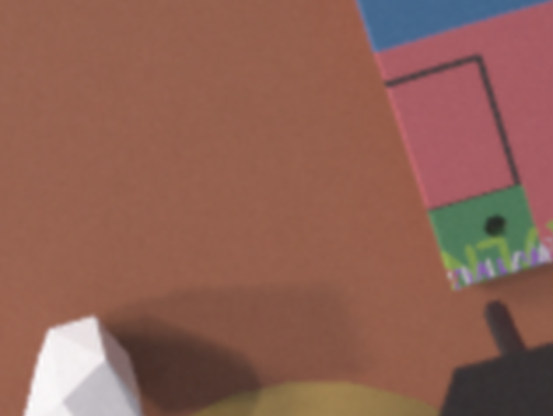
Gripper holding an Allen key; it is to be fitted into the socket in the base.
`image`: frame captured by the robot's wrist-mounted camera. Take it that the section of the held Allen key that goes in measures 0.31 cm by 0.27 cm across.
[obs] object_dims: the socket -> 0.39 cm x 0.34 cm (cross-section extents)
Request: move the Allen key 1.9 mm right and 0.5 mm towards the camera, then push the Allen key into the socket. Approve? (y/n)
No. Swing the Allen key's tail end 6 degrees left and 3 degrees away from the camera, pivoting on its tip. Then make that move, and push it straight in.

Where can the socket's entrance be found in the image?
(496, 226)

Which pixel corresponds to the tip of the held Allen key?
(495, 310)

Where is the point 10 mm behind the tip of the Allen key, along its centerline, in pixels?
(508, 340)

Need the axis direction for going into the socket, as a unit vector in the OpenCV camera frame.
[0.02, -0.47, 0.88]

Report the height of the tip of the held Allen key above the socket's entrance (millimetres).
28.7

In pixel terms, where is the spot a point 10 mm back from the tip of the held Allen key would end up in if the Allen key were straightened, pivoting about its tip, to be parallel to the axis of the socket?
(500, 345)

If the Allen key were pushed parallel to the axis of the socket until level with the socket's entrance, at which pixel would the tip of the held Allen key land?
(484, 231)
